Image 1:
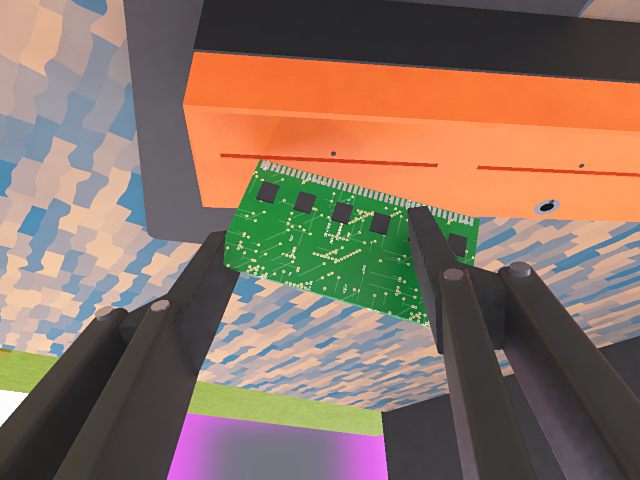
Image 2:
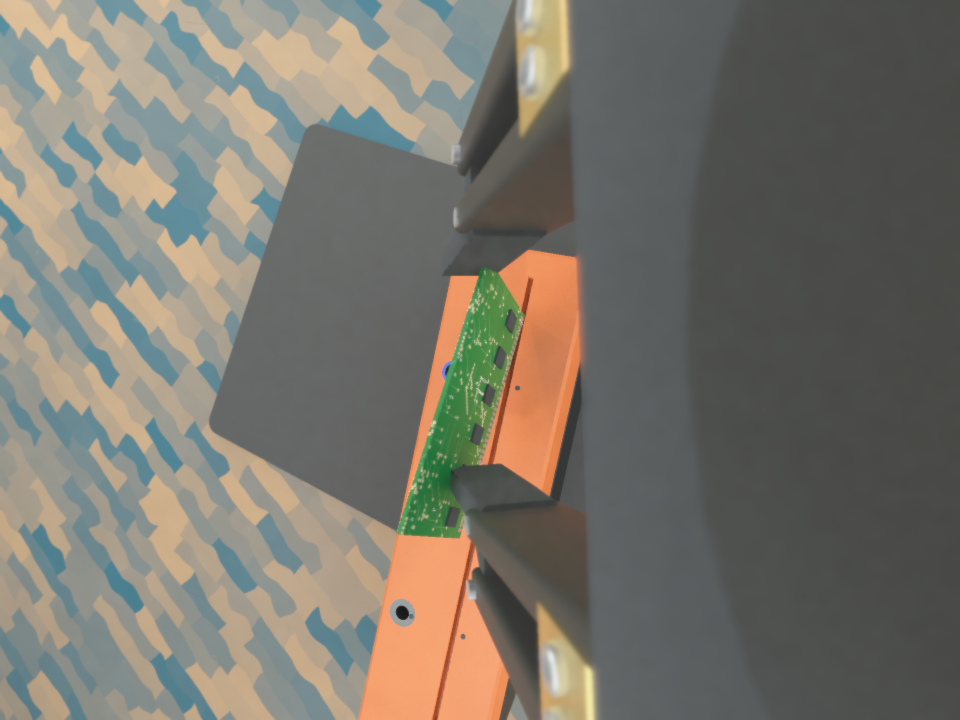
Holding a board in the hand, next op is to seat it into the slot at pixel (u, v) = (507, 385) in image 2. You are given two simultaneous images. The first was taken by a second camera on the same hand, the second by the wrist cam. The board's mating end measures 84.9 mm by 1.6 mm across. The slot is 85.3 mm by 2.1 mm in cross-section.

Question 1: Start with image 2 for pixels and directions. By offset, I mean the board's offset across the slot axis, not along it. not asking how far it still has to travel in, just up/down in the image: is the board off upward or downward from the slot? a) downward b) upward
a
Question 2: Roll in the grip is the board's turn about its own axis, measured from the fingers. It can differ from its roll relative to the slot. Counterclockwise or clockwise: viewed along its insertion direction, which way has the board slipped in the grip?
It has slipped clockwise in the grip.
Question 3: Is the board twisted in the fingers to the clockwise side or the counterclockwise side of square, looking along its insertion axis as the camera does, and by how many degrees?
the clockwise side, 13 degrees
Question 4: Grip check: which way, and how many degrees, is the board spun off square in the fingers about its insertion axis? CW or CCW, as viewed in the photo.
CW 13°
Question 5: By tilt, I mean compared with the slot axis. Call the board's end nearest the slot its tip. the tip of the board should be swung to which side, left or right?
left
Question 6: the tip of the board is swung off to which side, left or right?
right
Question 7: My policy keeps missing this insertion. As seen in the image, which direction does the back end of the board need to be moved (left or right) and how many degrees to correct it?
Right, 3 degrees
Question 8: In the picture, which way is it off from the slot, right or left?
left
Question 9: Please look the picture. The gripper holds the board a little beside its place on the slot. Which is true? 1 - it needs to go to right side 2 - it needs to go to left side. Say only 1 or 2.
1
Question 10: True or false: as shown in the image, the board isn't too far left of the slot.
False
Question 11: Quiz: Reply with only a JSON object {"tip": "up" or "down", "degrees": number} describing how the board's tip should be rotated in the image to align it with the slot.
{"tip": "up", "degrees": 18}
